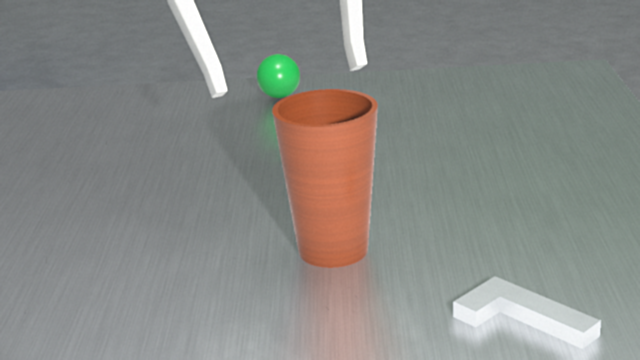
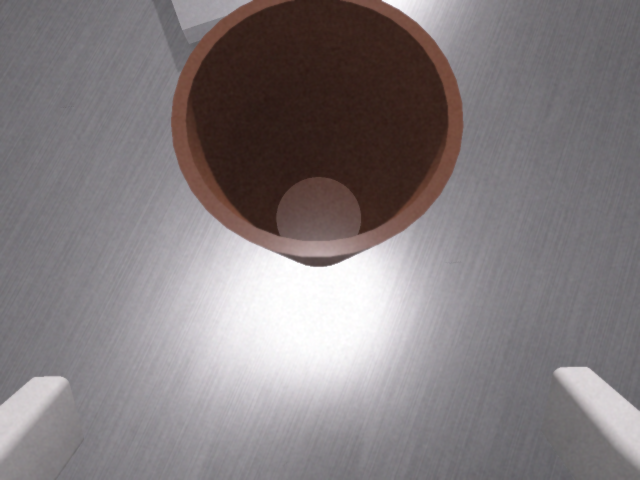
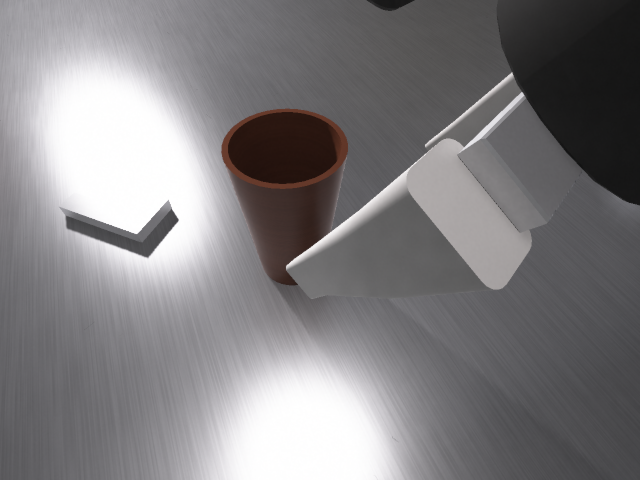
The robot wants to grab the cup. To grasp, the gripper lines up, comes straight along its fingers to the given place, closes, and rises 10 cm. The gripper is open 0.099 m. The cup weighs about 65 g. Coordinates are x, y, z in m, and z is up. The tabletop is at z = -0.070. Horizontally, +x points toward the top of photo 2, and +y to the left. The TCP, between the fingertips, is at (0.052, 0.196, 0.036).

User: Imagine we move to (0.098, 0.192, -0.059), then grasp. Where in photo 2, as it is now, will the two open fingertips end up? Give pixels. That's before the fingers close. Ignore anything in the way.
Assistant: (217, 259) and (431, 255)

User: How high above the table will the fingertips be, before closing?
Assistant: 0.011 m

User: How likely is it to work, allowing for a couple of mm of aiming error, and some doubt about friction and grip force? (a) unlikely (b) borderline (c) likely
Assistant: a

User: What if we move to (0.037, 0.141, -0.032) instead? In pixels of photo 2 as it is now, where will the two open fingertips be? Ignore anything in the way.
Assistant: (329, 414) and (597, 409)
